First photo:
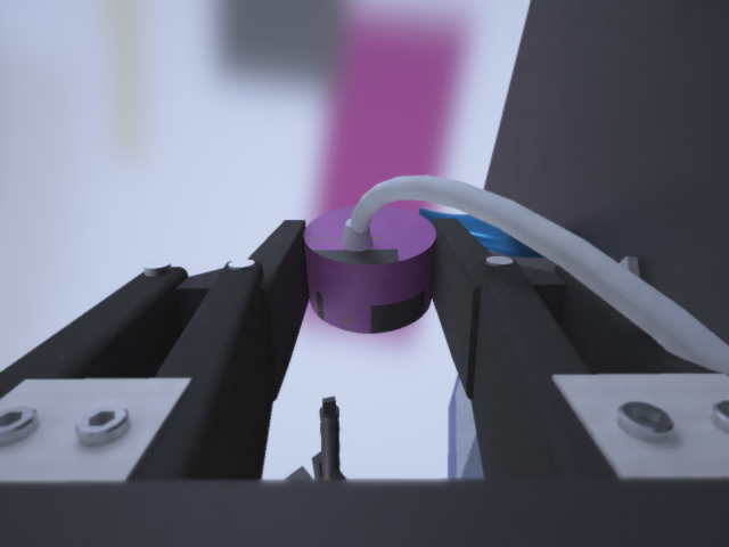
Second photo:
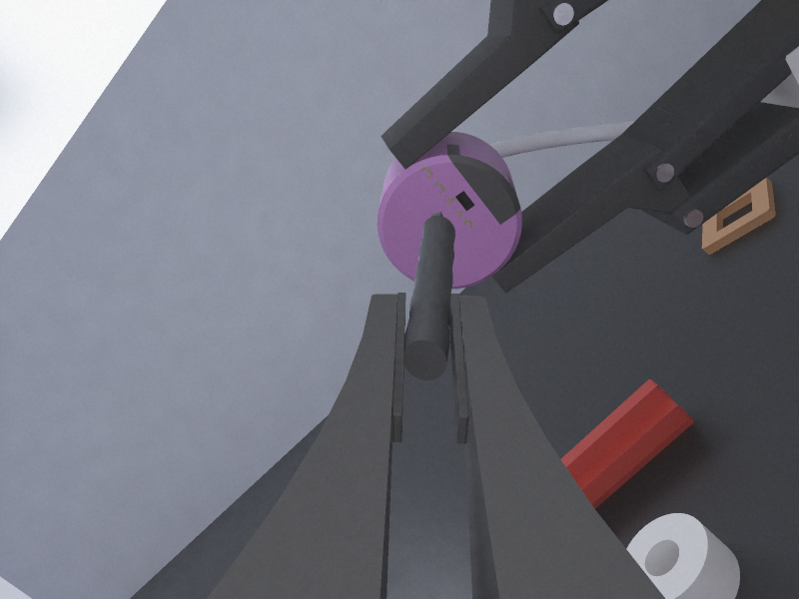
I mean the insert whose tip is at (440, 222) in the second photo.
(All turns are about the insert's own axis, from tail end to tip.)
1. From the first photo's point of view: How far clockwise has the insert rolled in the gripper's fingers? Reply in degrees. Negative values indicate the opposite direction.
23

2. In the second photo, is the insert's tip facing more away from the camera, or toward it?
away

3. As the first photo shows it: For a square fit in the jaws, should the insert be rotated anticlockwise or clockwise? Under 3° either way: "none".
anticlockwise
